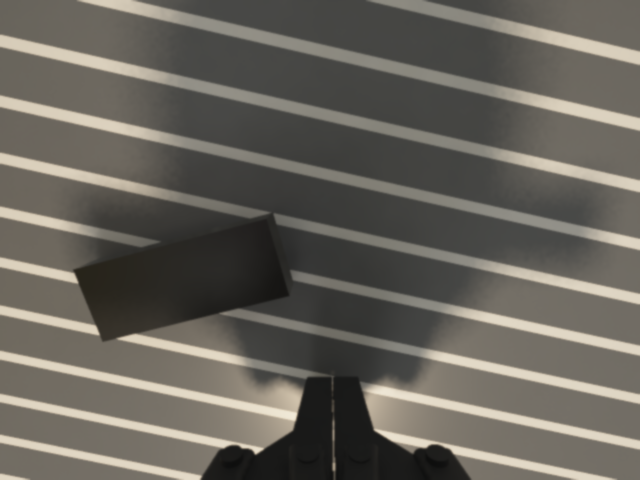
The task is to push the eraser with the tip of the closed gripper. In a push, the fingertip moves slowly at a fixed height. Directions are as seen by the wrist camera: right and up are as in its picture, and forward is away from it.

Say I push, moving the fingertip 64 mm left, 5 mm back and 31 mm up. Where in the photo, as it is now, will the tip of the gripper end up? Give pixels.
[100, 309]

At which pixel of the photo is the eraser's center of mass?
[189, 276]

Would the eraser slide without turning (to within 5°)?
No.

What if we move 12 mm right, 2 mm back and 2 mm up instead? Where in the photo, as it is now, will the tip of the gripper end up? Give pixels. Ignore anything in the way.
[375, 409]
